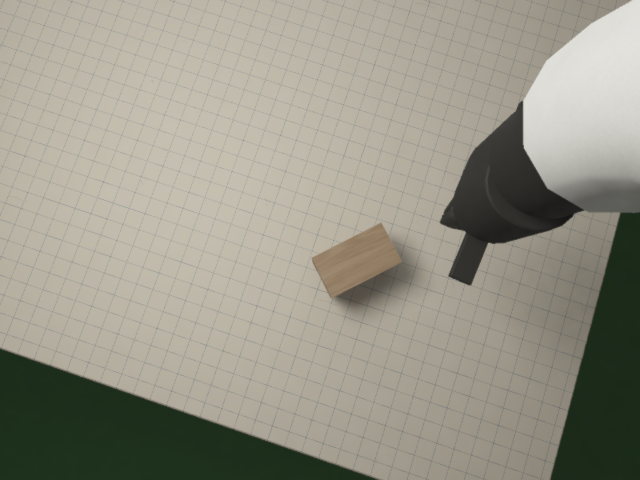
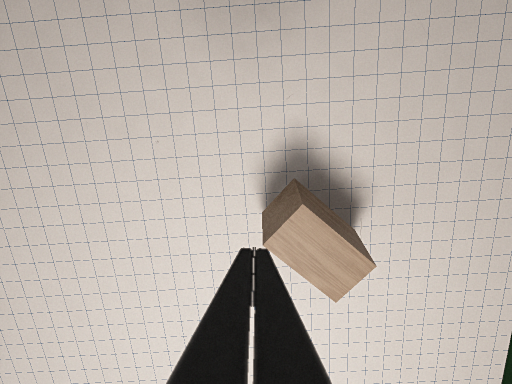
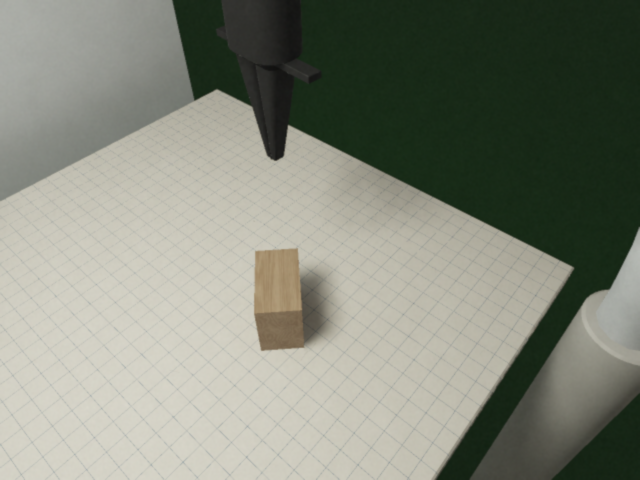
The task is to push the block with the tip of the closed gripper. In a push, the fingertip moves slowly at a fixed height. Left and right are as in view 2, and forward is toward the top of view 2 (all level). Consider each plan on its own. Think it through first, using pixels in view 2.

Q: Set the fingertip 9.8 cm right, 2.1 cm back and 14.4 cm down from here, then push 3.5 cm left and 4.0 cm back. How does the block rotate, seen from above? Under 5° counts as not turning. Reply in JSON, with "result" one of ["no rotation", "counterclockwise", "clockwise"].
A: Center of mass: (313, 236)
Path: (371, 195) to (327, 238)
Looking along the push, its line passes 1.9 cm left of the center of mass.
Pushing on the left turns it clockwise.
Answer: {"result": "clockwise"}

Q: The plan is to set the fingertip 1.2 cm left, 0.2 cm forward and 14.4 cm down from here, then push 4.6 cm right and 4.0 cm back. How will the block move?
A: Center of mass: (313, 236)
Path: (241, 170) to (295, 214)
The line of the push goes through the center of mass.
That leaves almost no lever to turn it.
Answer: It slides along with almost no turn.

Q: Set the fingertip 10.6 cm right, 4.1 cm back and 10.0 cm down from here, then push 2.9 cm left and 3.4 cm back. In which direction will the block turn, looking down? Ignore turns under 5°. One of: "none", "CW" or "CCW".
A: Center of mass: (313, 236)
Path: (395, 241) to (352, 279)
Looking along the push, its line passes 3.8 cm left of the center of mass.
Pushing on the left turns it clockwise.
Answer: CW

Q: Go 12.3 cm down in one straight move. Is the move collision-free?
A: Path of the gripper's tip: (253, 257) to (256, 179)
Height above the table: 15.8 cm to 3.4 cm
Nothing is in the way.
Answer: Yes.

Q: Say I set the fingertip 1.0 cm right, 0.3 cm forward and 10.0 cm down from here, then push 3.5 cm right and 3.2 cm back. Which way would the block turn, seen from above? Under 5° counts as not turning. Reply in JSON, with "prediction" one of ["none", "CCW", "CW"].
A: Center of mass: (313, 236)
Path: (269, 184) to (315, 225)
Looking along the push, its line passes 1.3 cm left of the center of mass.
Pushing on the left turns it clockwise.
Answer: {"prediction": "CW"}

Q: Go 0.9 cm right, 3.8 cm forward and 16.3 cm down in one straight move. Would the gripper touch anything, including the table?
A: Path of the gripper's tip: (253, 257) to (267, 123)
Height above the table: 15.8 cm to -0.5 cm
After 16.3 cm, a finger hits the table at (268, 118).
Answer: Yes.
